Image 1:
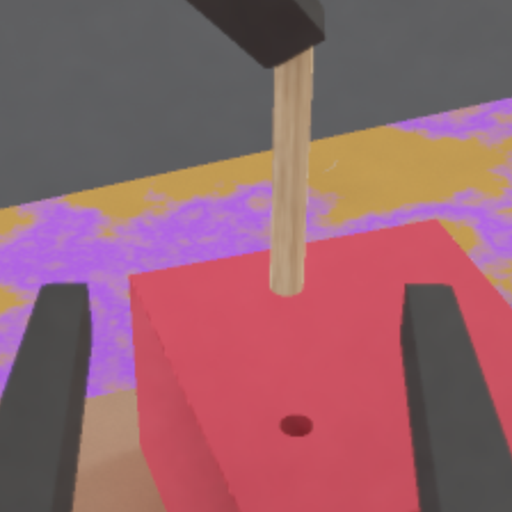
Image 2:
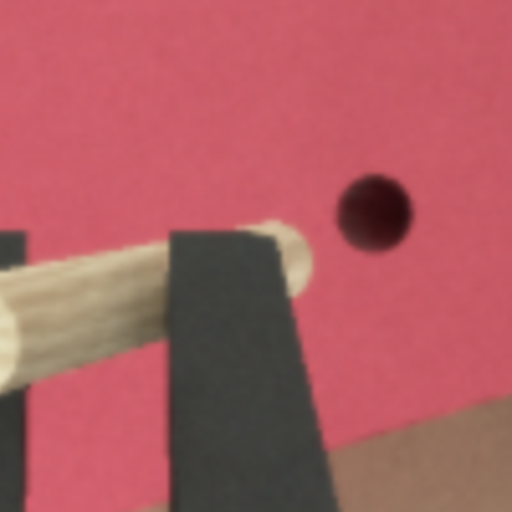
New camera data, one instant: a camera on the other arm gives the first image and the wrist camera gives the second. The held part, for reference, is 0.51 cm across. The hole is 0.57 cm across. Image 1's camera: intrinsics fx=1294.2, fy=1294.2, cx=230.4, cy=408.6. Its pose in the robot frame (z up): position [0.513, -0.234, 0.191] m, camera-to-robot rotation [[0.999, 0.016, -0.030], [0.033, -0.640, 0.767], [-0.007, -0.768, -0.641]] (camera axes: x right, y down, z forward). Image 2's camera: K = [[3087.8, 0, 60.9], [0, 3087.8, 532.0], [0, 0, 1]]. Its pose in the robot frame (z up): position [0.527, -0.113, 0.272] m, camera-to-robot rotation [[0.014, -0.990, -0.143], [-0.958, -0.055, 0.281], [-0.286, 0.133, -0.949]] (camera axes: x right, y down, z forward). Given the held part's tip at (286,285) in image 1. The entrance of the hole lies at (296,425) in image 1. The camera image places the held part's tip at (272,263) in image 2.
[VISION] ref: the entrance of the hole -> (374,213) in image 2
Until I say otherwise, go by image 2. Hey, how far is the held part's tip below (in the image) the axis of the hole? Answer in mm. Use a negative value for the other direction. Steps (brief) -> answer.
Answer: Tip at (272,263), hole at (374,213)
Gap along the axis ≈ 27.1 mm
Pushed straight in, it lands at (355,244)
Its miss has a component of 30.4 px toward the bottom of the picture
Scale that way ≈ 13.92 px/mm
Offset = 30.4 / 13.92 = 2.2 mm
So: 2.2

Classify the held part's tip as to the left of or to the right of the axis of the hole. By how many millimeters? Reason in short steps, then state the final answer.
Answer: Tip at (272,263), hole at (374,213)
Gap along the axis ≈ 27.1 mm
Pushed straight in, it lands at (355,244)
Its miss has a component of 18.4 px left
Scale that way ≈ 13.67 px/mm
Offset = 18.4 / 13.67 = 1.3 mm
So: left, 1.3 mm

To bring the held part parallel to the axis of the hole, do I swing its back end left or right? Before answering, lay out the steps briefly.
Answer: Tip at (272,263)
50 mm back along its center line: (84,310)
If it were straight, that would be at (44,315)
The difference has a component of 39.6 px right
At about 19.77 px/mm, that's 39.6 / 19.77 = 2.0 mm
Its back end leans asin(2.0 / 50) = 2° that way, so its tip points left
So: left
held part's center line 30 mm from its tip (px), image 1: (292,110)
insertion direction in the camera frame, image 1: [0.01, 0.77, 0.64]
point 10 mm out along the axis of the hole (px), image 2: (346,219)
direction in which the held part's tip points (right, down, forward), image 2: [0.25, -0.13, 0.96]
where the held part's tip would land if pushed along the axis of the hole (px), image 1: (283,420)

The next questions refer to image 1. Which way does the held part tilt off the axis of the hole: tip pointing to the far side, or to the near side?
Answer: far side
